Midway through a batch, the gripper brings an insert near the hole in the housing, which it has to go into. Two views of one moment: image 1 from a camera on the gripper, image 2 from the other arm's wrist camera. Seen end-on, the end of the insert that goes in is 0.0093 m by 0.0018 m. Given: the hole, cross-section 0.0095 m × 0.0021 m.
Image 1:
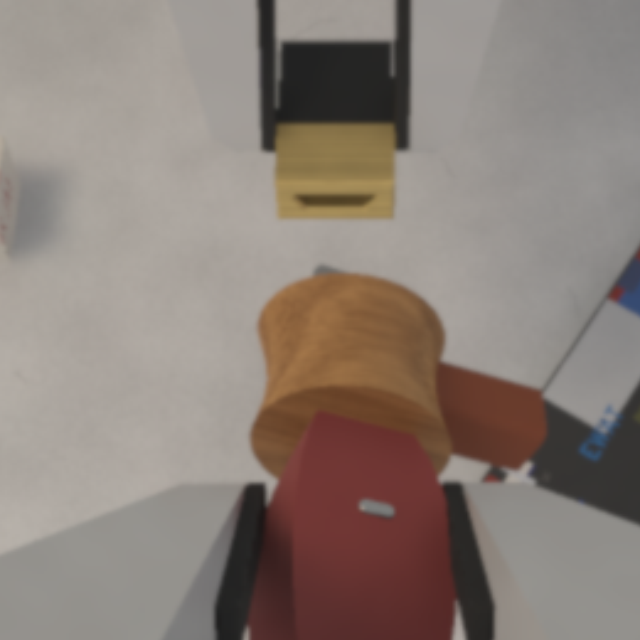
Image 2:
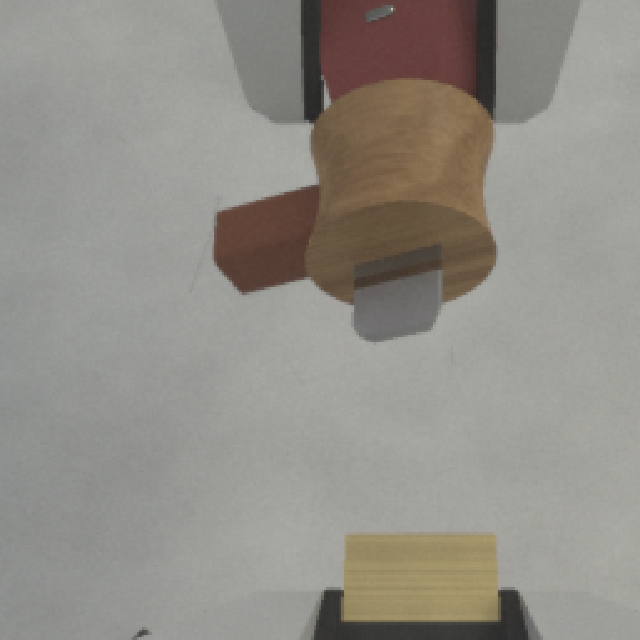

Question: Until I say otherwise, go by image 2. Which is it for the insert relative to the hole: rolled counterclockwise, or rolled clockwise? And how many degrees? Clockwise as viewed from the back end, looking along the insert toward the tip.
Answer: clockwise, 22°
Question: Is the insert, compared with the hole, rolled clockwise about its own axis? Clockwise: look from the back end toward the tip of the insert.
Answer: yes
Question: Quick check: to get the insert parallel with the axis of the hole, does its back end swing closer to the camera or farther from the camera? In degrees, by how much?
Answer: farther, 7°
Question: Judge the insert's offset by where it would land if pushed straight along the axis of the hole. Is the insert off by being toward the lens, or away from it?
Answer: Toward the lens, 8.6 mm.
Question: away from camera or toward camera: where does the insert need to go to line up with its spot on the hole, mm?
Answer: away from camera, 8.6 mm
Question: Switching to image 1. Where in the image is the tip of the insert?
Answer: [352, 279]
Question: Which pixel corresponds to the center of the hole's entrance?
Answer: [335, 202]
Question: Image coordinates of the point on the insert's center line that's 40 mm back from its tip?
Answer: [350, 606]
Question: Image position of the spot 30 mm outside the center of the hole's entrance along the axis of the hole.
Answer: [333, 413]
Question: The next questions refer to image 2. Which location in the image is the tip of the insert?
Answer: [399, 333]
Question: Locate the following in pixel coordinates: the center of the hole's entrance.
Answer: [420, 549]
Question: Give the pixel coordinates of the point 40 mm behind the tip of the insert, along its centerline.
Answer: [403, 10]
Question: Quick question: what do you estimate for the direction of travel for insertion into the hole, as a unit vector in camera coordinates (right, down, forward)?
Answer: [0.00, 0.89, -0.45]
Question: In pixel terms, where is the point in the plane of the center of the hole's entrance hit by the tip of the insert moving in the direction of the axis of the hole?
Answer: [397, 500]
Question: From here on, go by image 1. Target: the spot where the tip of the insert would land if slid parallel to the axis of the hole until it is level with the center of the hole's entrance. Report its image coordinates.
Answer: [352, 147]
